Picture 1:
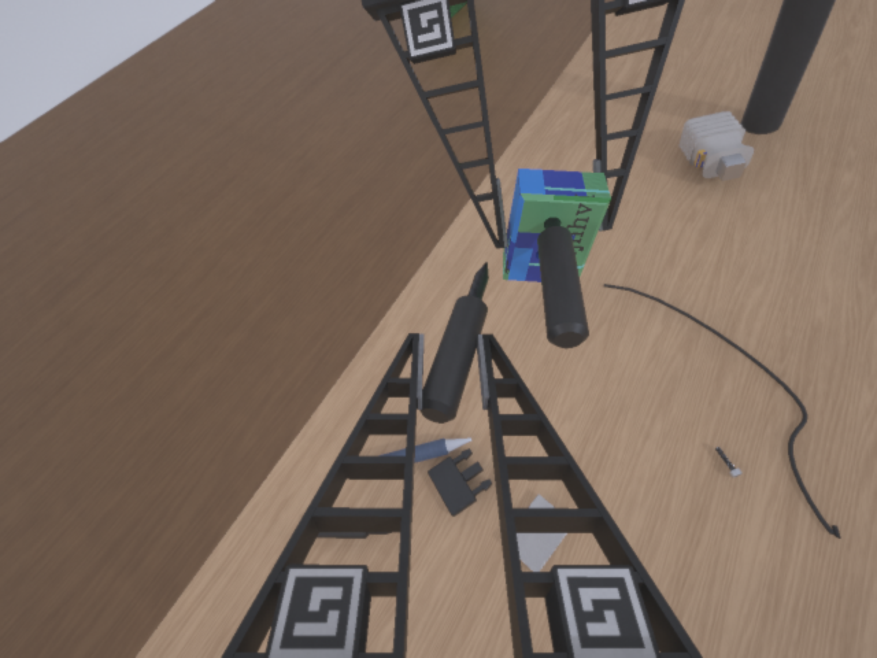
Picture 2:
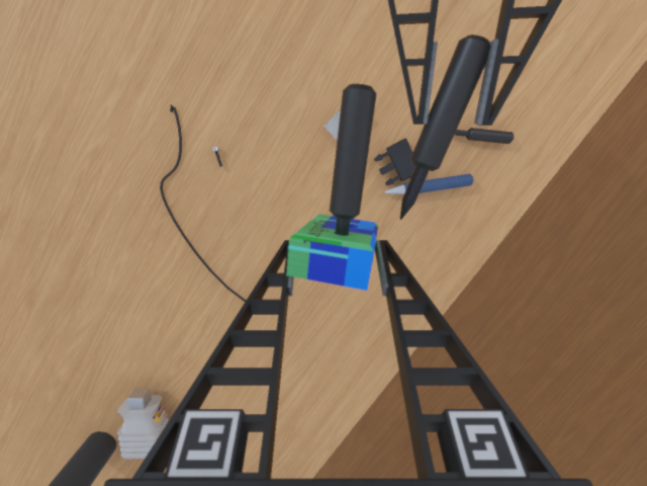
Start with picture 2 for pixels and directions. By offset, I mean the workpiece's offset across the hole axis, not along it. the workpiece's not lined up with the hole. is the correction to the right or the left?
to the left
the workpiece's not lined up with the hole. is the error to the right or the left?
to the right
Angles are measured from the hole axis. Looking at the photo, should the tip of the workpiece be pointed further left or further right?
It should be pointed further right.
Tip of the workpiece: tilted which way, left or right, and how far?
12° to the left
